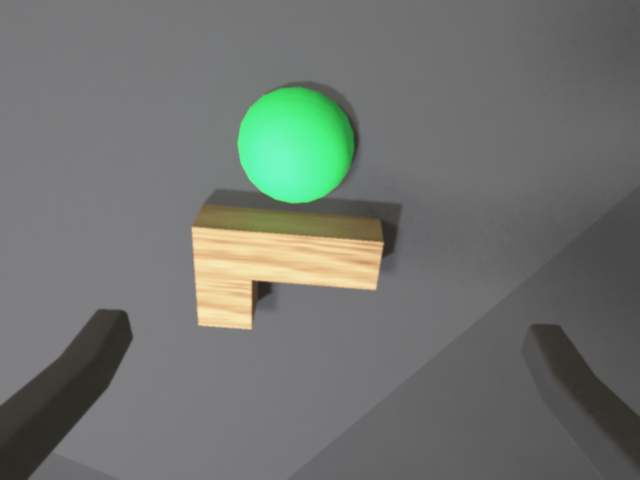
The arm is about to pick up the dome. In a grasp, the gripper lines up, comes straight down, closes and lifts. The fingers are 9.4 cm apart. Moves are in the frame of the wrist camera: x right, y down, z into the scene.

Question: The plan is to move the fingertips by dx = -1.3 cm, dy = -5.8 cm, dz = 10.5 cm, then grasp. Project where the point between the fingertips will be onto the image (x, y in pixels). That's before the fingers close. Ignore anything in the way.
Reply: [294, 159]

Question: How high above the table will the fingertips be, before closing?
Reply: 1.8 cm

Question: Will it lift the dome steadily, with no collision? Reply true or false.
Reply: false

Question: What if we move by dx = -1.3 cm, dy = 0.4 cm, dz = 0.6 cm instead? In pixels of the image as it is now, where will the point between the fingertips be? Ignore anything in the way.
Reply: [273, 345]

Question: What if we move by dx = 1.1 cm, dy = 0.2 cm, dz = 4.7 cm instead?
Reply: [358, 312]
